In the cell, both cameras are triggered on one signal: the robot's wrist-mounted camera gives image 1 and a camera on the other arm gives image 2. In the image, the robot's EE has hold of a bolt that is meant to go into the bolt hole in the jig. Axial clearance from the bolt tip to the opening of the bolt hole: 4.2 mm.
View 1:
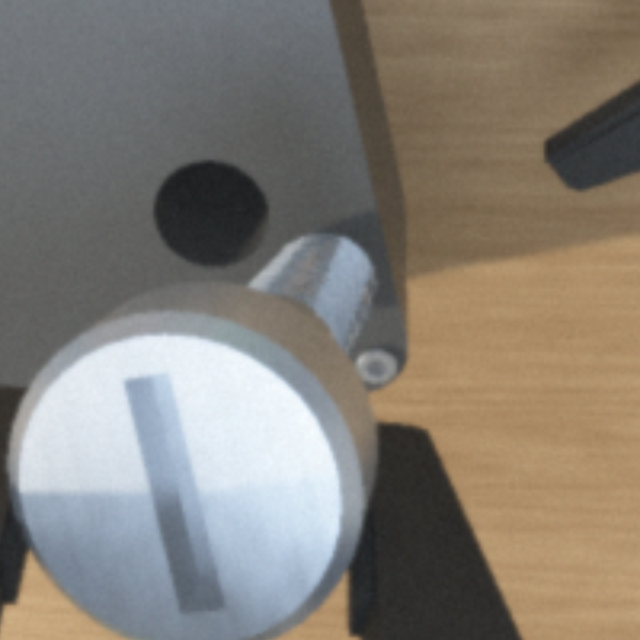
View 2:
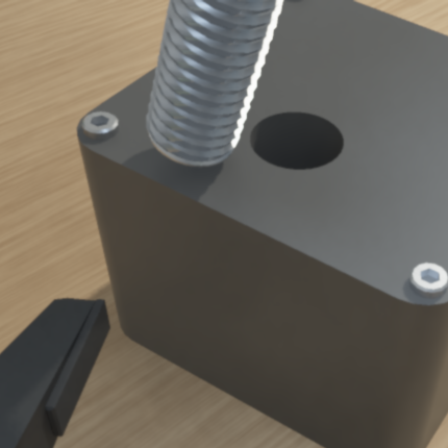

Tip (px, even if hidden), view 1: (324, 283)
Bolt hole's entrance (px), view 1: (211, 215)
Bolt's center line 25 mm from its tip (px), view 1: (298, 320)
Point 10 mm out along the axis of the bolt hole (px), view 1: (202, 244)
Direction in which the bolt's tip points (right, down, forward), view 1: [0.23, -0.27, 0.93]
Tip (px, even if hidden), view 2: (191, 134)
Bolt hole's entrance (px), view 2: (297, 139)
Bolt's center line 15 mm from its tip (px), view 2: (207, 70)
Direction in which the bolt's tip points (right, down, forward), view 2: [-0.35, 0.51, 0.78]
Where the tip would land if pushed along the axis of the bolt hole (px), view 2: (193, 153)
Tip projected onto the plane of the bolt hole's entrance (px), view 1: (325, 270)
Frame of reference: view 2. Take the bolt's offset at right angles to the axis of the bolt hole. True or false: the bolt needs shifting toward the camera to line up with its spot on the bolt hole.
False
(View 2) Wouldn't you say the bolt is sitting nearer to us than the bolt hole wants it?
Yes
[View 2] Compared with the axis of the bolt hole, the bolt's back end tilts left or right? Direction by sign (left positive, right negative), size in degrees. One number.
-15
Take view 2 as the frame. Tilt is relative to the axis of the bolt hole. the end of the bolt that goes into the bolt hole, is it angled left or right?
left
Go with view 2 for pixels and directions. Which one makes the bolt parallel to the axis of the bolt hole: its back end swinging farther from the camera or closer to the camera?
Farther
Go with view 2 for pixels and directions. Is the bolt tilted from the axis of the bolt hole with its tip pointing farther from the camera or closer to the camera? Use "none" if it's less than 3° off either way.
Farther
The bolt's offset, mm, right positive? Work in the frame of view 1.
18.6 mm
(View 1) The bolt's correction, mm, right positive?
-18.6 mm
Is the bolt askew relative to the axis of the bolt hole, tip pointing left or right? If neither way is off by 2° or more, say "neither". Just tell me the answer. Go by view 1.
Right
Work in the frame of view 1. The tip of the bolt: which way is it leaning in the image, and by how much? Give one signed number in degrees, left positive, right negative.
-8°
